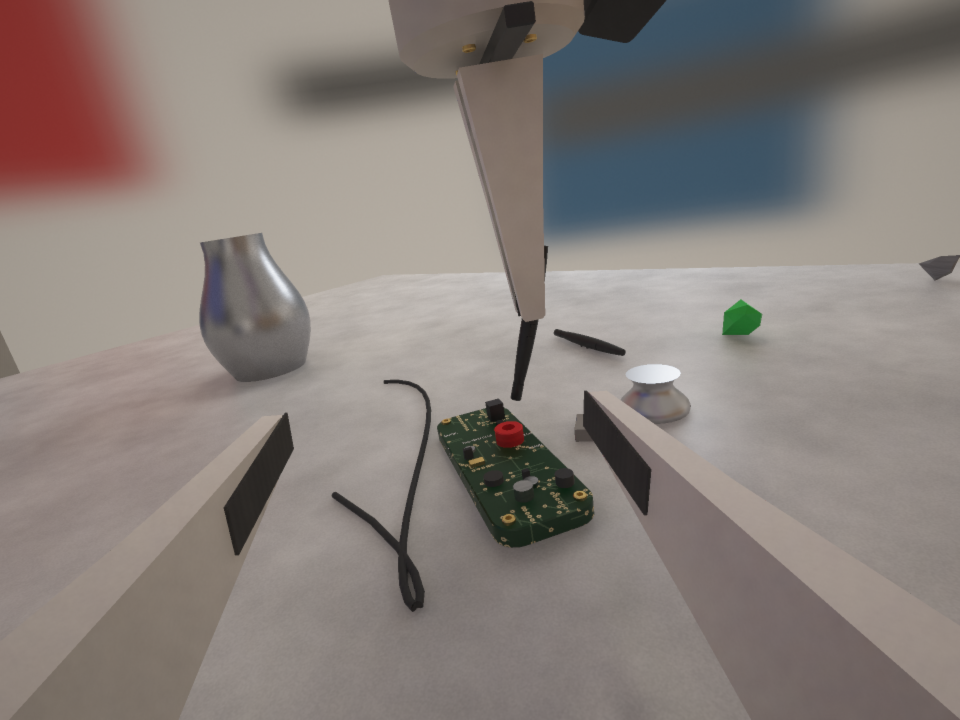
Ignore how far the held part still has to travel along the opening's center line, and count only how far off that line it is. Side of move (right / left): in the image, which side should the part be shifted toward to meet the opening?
Left
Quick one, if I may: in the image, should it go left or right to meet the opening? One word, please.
left
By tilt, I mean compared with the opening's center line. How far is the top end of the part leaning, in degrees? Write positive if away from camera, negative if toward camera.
+3°
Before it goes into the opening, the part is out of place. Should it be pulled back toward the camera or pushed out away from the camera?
Pulled back
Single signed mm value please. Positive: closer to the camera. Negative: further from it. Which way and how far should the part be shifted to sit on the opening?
27.6
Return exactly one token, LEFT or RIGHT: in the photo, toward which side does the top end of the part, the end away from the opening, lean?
RIGHT
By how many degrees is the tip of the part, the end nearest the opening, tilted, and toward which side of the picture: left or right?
17° to the left
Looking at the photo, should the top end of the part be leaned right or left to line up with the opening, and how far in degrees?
Left, 17°
